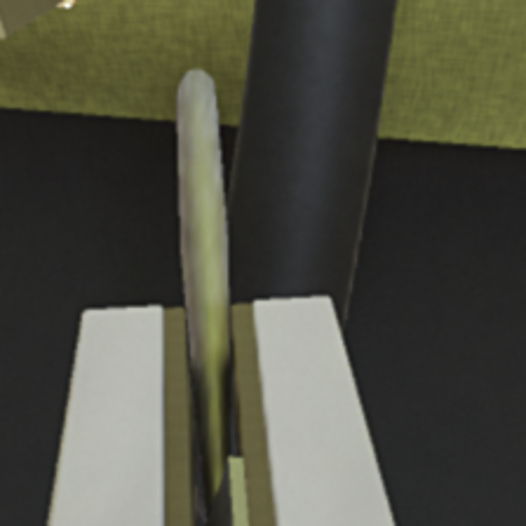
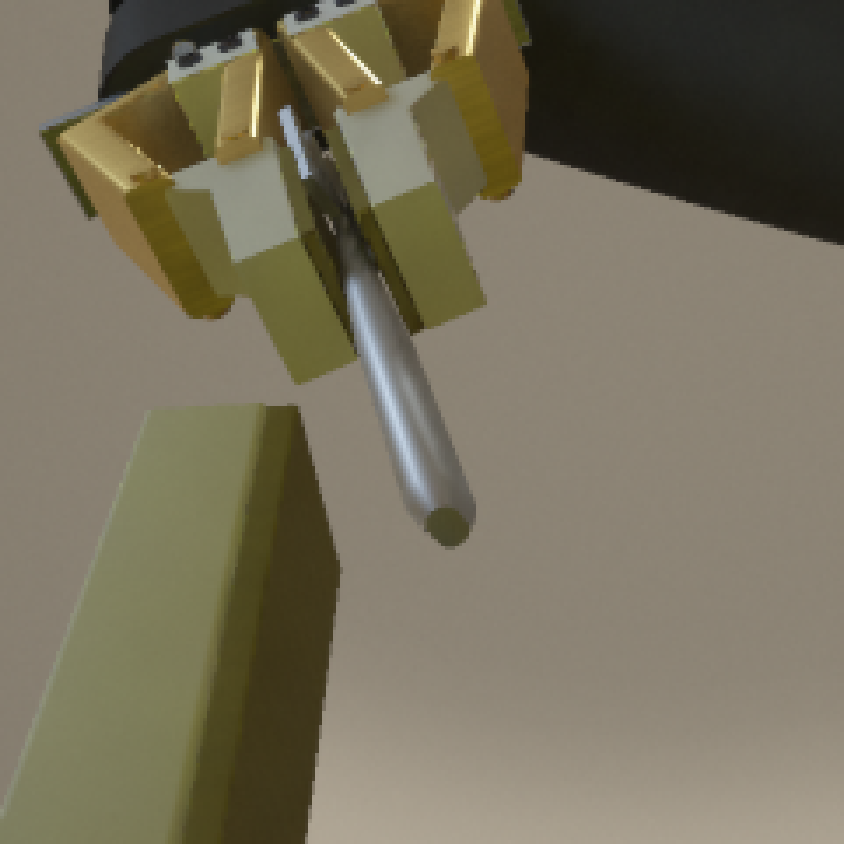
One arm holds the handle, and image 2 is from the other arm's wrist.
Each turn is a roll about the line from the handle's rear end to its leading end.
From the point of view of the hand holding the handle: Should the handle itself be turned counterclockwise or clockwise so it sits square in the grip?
Counterclockwise
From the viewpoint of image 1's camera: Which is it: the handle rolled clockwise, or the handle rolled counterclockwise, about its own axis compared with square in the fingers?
Clockwise
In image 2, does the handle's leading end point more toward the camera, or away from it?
Toward
